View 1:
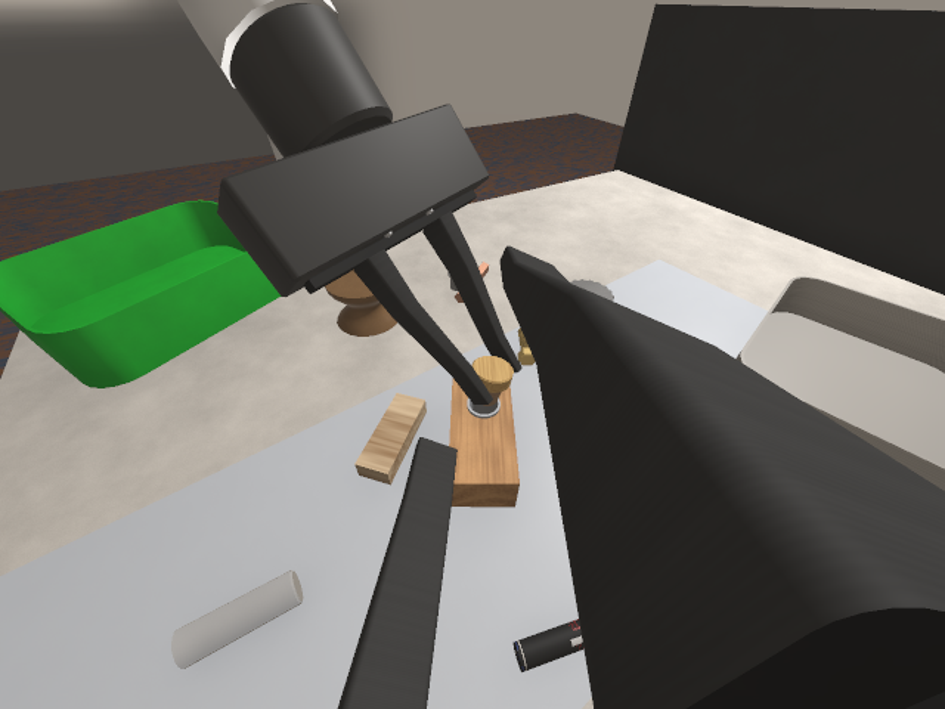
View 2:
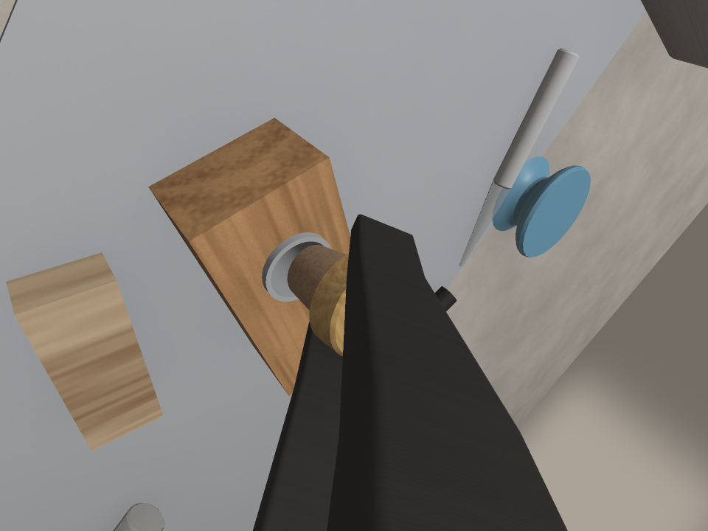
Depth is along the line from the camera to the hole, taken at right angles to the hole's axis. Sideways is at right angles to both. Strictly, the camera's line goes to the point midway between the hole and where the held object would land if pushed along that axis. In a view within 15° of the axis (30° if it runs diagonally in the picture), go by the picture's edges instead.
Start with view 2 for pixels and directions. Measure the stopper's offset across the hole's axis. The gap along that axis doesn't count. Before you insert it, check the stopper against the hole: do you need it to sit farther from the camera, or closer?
Farther
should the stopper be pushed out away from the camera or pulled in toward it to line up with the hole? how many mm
pushed out away from the camera, 1.3 mm
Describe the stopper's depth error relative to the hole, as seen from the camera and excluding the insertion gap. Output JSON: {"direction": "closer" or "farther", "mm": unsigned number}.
{"direction": "closer", "mm": 1.3}
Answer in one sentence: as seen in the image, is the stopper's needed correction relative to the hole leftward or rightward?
Its needed correction is leftward.
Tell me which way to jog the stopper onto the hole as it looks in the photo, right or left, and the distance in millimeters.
Left, 2.0 millimeters
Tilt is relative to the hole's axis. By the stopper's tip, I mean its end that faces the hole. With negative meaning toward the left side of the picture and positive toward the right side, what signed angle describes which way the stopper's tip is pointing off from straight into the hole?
-9°
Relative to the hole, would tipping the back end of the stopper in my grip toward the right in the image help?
No
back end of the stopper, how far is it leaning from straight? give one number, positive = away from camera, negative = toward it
-4°
